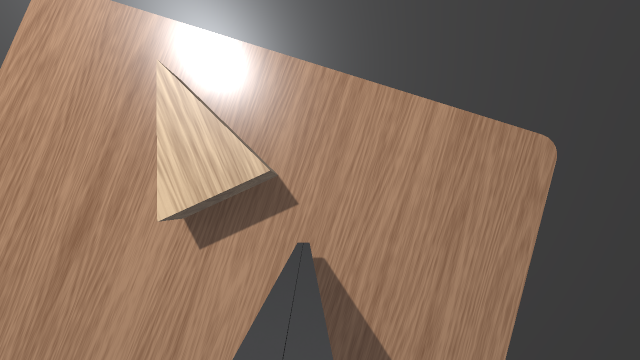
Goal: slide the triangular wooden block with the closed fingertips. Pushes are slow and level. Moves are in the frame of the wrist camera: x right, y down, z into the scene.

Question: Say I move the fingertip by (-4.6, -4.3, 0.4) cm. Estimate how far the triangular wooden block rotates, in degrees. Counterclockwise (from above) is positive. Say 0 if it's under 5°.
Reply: 0
